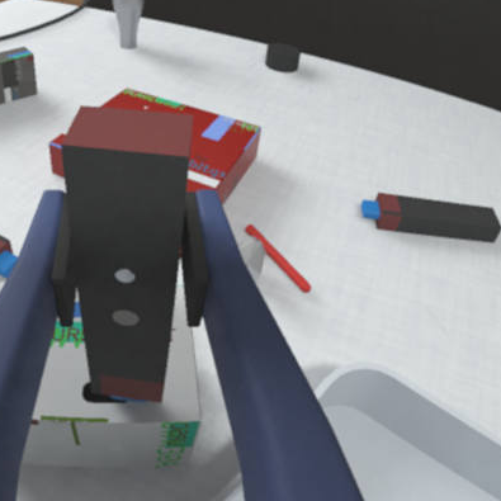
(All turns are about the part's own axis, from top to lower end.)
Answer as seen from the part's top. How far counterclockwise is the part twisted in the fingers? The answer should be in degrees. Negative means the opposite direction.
-9

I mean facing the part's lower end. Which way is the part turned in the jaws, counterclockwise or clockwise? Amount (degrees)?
9° counterclockwise

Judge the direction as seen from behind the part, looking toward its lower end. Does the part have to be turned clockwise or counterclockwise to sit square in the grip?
Counterclockwise
